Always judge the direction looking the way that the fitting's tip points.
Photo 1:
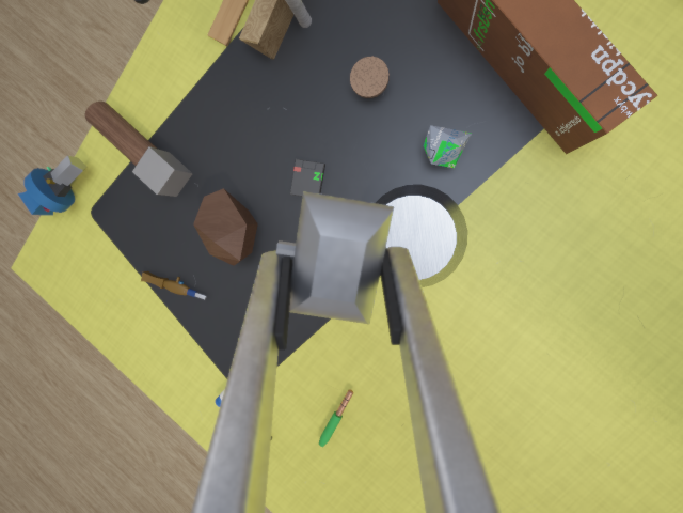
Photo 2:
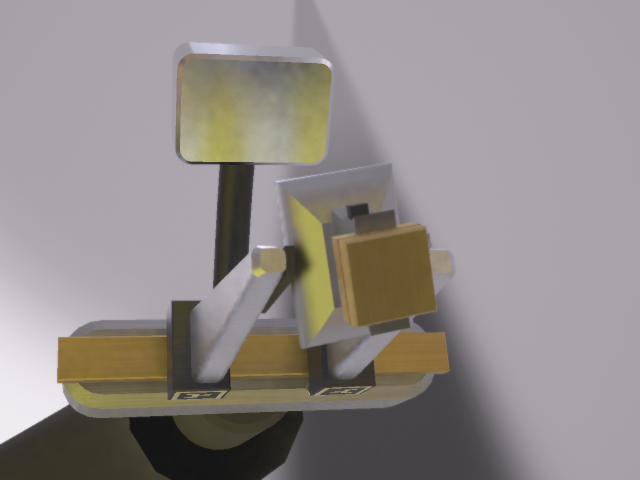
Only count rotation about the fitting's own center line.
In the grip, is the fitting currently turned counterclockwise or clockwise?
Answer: clockwise

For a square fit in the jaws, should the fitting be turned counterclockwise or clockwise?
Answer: counterclockwise
